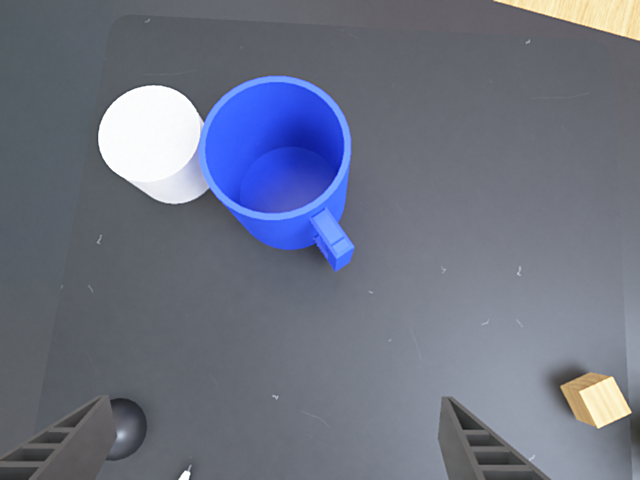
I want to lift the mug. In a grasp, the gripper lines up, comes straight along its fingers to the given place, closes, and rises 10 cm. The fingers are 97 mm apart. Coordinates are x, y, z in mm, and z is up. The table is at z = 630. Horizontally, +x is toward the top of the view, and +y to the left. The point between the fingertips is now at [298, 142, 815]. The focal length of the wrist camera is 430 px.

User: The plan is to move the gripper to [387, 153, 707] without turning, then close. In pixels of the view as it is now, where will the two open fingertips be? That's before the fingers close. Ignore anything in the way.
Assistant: [200, 214] and [366, 212]

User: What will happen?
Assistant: It's held firmly, and lifts cleanly.

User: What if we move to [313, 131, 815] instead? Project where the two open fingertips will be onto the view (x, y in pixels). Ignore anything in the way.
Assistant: [153, 364] and [474, 365]

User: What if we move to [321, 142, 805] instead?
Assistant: [134, 334] and [428, 334]
